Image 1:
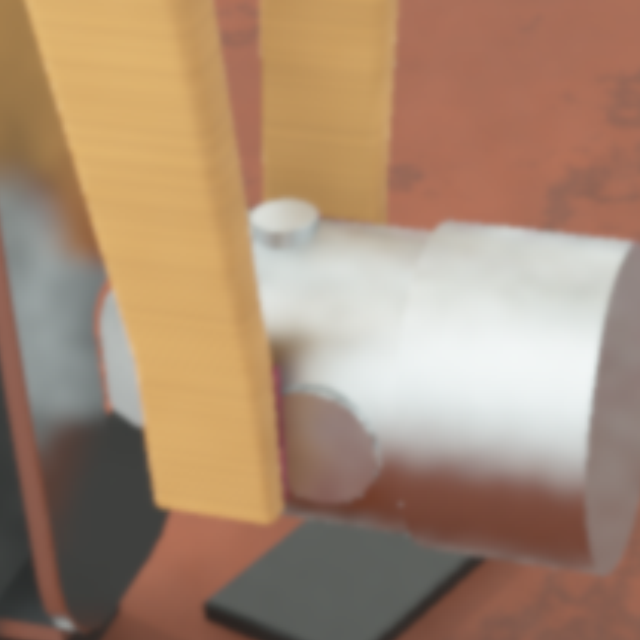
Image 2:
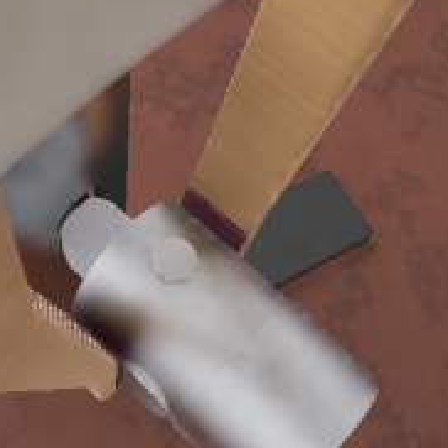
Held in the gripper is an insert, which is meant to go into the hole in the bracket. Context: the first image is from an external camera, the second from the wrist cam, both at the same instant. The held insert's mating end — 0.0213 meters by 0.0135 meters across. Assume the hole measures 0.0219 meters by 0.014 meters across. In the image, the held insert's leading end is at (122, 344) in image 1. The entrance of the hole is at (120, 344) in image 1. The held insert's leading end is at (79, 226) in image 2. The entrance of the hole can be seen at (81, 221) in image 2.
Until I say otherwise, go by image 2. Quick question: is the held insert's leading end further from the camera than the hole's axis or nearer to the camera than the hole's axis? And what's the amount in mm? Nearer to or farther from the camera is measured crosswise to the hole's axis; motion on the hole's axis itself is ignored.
nearer, 1.5 mm
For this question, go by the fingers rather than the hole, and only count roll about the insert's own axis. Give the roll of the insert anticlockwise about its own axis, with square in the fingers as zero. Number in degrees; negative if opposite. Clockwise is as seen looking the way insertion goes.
-1
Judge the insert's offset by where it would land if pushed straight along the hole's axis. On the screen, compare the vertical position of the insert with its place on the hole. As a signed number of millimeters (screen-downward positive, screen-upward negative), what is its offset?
+1.2 mm
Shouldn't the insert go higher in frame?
Yes
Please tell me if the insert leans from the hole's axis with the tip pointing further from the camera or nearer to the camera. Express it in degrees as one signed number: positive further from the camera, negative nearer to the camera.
0
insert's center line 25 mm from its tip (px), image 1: (293, 367)
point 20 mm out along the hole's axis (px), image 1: (256, 361)
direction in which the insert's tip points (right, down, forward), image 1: [-0.93, -0.15, 0.32]
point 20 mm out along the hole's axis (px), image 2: (146, 276)
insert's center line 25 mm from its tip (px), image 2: (161, 299)
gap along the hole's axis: 1.1 mm
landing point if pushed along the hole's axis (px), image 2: (76, 223)
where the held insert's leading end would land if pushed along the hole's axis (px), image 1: (115, 343)
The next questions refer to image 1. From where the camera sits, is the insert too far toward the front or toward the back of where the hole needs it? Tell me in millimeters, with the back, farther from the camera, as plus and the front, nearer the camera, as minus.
-1.9 mm
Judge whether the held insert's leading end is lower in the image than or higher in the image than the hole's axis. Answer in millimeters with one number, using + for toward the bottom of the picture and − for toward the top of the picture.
0.0
